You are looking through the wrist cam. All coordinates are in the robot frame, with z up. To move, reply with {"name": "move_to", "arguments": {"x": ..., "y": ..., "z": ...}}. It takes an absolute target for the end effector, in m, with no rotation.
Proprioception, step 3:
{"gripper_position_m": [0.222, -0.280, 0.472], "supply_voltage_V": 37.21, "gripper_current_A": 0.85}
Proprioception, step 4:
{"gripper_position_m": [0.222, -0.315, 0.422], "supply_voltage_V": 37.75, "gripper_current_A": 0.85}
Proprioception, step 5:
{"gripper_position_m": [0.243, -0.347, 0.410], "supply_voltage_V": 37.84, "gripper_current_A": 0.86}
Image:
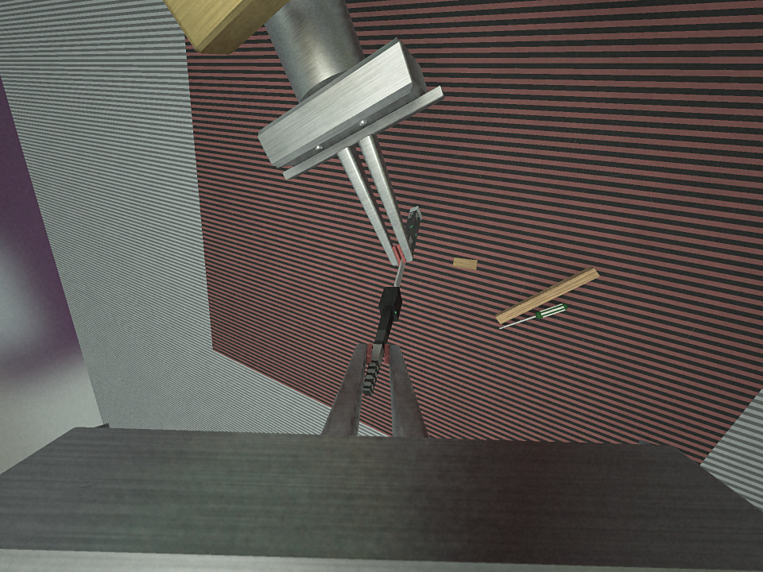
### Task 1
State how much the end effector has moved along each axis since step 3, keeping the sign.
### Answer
[0.021, -0.067, -0.062]
